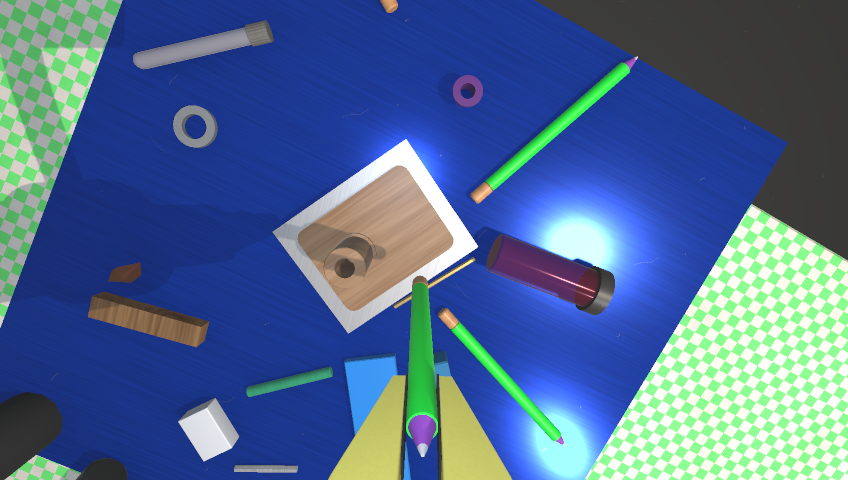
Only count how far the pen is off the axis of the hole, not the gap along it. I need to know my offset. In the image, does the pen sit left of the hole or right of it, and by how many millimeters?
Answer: Right of it, 42.4 mm
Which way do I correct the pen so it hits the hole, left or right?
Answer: left
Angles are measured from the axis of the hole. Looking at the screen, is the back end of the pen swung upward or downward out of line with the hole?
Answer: downward
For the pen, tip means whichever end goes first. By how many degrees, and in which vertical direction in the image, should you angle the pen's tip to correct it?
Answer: 3° down
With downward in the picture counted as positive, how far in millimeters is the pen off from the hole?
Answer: +7.9 mm
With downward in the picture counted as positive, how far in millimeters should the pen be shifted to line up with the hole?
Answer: -7.9 mm
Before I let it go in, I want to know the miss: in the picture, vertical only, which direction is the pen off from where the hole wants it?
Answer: Down
